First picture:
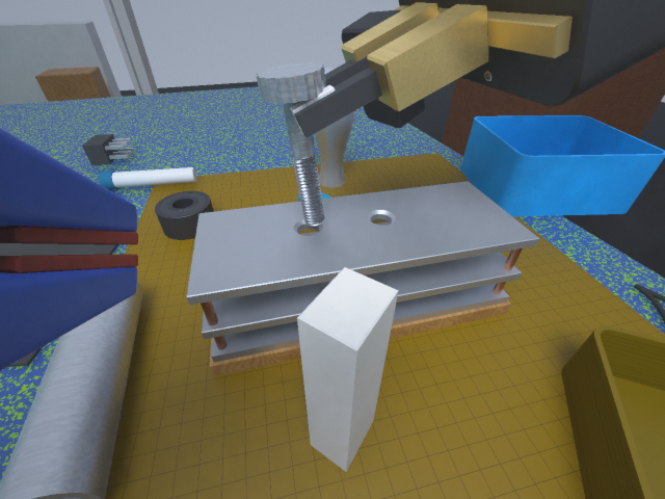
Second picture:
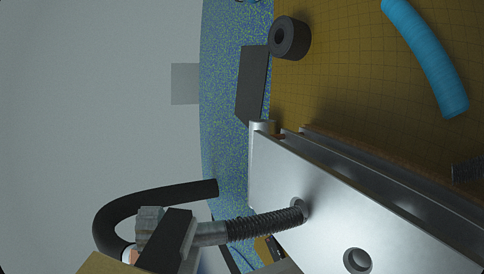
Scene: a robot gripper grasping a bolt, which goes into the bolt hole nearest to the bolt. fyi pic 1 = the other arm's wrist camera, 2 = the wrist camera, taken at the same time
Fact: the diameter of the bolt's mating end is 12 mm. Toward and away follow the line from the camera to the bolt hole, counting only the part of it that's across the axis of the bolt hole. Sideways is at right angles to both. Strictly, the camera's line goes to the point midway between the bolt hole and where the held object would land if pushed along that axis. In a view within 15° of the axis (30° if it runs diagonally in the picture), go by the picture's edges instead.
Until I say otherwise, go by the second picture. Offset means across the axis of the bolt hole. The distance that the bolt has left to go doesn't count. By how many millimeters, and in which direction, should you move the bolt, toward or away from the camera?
3.4 mm away from the camera
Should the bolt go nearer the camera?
No
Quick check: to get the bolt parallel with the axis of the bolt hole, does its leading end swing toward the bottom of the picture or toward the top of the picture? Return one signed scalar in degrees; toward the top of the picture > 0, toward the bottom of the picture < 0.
5
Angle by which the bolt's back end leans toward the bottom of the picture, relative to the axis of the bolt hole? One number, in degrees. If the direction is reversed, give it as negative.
-5
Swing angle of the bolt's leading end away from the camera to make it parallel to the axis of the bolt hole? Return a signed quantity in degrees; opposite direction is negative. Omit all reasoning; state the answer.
3
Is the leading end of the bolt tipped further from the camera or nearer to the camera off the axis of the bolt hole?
Nearer
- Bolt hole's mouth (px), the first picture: [308, 227]
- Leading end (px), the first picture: [314, 220]
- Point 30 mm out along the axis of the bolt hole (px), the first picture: [305, 179]
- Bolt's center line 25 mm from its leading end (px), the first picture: [308, 181]
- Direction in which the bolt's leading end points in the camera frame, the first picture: [0.10, 0.77, 0.64]
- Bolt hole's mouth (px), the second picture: [298, 210]
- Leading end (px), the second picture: [298, 215]
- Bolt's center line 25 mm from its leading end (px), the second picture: [255, 226]
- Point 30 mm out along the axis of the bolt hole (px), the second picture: [250, 227]
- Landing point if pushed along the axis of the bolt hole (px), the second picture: [303, 213]
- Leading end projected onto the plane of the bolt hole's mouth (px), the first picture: [314, 225]
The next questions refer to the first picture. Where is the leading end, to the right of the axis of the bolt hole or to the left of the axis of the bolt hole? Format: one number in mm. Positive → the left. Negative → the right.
-4.0
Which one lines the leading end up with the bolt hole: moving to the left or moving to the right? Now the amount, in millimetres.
4.0 mm left
